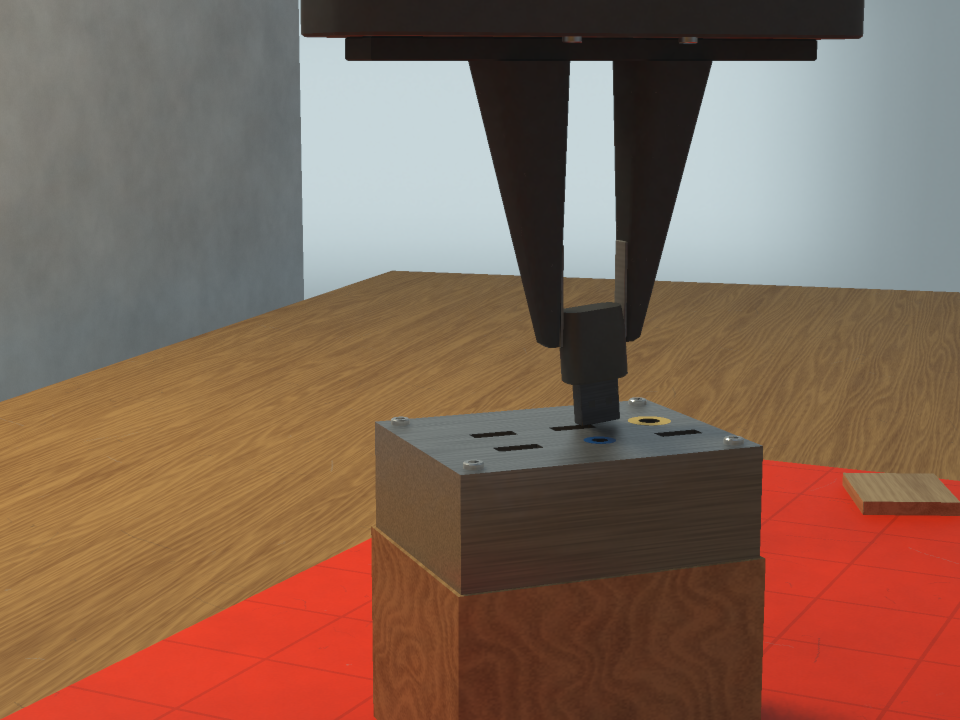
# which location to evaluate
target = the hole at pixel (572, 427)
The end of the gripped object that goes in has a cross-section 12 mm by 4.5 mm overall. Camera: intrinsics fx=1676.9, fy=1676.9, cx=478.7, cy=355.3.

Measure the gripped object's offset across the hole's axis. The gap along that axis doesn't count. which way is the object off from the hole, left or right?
right
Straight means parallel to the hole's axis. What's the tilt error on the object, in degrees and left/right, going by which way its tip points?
4° right
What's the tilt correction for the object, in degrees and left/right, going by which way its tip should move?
4° left
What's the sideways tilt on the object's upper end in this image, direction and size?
Left, 4°
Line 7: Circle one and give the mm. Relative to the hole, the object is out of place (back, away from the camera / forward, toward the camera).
Back, away from the camera, 6 mm
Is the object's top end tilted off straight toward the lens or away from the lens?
Toward the lens, 2 degrees.
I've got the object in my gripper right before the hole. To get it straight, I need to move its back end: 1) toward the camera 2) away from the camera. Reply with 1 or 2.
2
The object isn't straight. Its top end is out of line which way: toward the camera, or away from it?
toward
